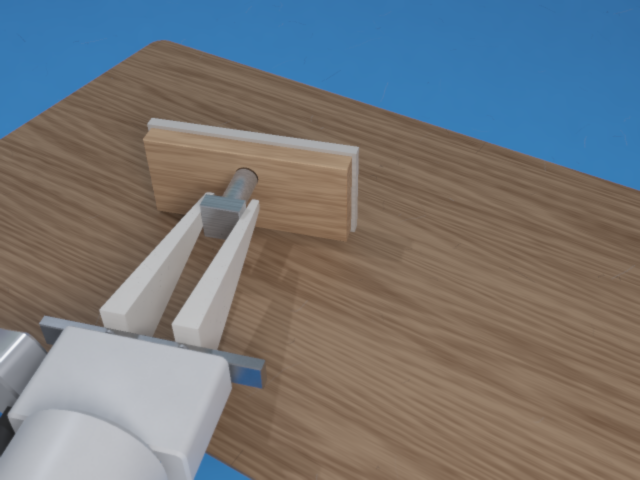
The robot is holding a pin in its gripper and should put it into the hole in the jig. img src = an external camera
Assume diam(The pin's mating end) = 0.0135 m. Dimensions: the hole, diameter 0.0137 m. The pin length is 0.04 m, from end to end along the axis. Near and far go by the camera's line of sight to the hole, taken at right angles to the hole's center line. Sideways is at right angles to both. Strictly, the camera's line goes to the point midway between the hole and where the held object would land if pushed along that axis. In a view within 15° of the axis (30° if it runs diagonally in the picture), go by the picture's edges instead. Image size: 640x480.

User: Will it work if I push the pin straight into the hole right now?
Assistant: Yes. It's lined up and straight, so push it straight in.
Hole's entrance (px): x=246, y=177
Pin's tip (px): x=245, y=178
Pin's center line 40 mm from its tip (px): x=221, y=224
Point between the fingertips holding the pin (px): x=233, y=199
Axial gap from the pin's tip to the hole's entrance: 1 mm
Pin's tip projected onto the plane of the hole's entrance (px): x=246, y=177
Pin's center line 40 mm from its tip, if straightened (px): x=221, y=224
